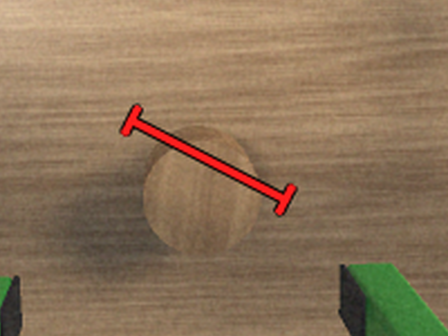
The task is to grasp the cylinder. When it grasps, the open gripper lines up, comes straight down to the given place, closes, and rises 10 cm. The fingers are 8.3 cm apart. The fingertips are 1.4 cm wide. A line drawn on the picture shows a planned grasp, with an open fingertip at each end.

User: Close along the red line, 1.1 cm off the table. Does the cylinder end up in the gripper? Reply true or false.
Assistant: true
